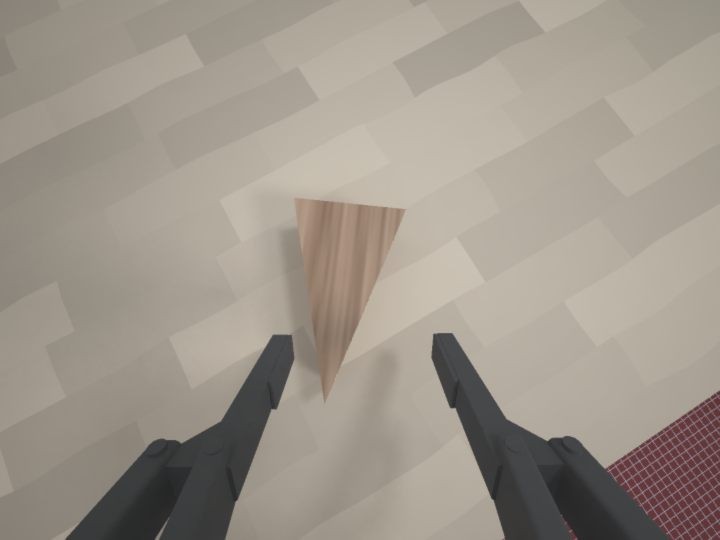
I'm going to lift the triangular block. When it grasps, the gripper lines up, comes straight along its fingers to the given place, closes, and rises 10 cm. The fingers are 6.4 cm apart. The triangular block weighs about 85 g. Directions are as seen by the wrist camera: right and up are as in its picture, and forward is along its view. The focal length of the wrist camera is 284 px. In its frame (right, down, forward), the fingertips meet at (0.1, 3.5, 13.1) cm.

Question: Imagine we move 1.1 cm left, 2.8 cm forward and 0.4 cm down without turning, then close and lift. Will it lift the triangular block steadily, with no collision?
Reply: Yes.

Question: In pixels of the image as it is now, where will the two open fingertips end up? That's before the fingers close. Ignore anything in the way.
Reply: (284, 339) and (399, 338)

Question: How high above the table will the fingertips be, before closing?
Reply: 2.7 cm

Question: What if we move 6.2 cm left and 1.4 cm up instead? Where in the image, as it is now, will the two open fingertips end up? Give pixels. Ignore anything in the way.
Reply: (159, 316) and (297, 315)

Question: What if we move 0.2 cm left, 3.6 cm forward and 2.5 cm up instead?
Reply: (304, 288) and (413, 287)

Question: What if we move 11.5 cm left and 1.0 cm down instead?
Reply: (45, 367) and (182, 366)
